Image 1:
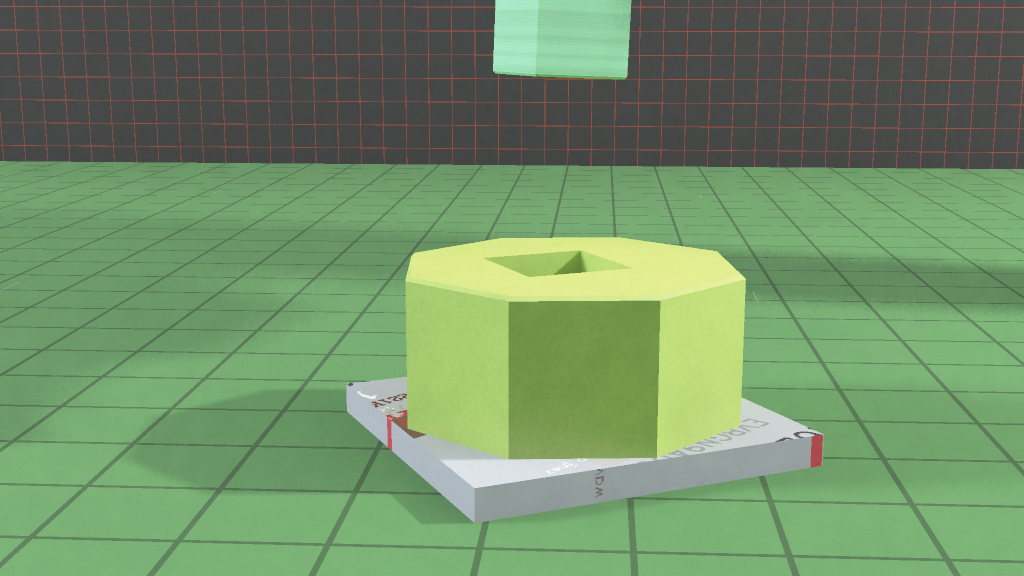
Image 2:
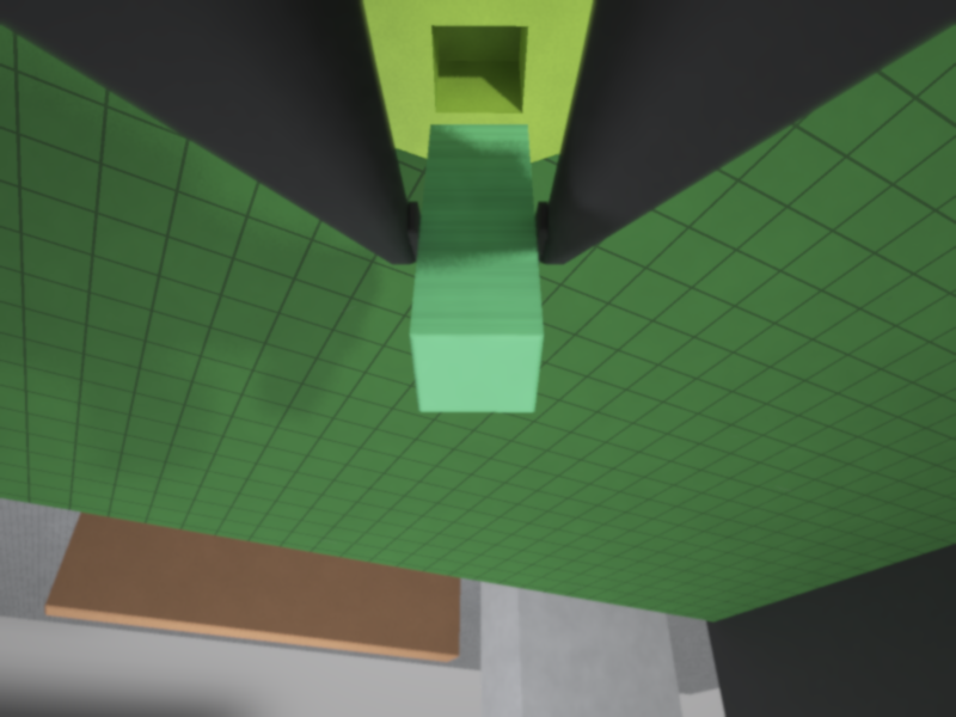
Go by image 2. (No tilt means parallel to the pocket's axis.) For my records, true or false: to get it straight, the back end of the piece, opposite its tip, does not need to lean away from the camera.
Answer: False
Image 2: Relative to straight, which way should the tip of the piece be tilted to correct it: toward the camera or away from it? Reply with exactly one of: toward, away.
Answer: toward
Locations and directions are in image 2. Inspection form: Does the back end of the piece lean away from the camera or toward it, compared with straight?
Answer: The back end leans 3° toward the camera.
